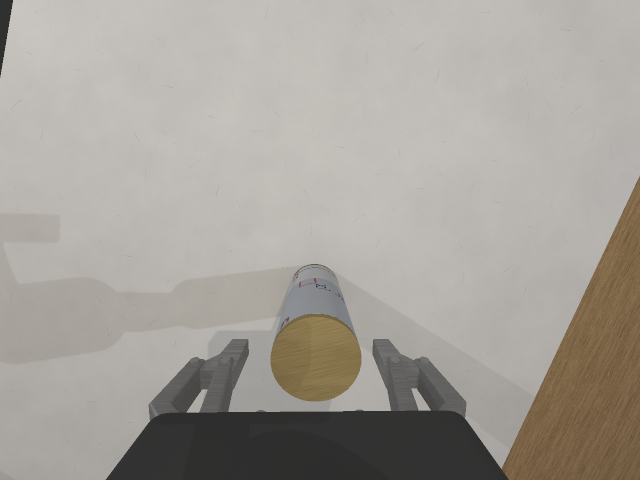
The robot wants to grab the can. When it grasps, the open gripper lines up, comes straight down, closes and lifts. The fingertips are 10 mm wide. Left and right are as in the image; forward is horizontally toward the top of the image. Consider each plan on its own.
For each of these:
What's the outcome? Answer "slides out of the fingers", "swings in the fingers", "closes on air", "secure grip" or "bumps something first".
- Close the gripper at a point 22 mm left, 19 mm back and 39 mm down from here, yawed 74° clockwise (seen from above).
slides out of the fingers
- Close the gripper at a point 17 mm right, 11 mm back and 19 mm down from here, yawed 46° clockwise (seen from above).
bumps something first
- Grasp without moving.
secure grip
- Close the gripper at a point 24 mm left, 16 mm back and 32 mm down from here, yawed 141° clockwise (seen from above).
bumps something first
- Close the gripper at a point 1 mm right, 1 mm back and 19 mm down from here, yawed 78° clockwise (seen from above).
secure grip
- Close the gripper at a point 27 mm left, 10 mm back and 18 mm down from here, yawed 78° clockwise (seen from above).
slides out of the fingers
